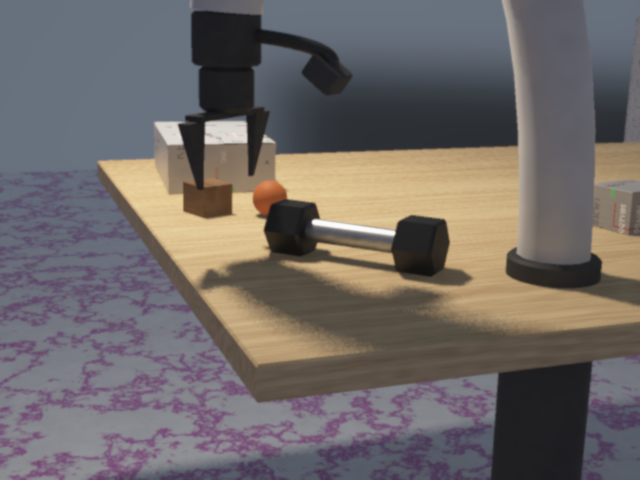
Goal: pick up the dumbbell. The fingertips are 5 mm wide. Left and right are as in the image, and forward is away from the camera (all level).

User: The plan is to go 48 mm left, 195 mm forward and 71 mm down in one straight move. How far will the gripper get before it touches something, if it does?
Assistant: About 138 mm
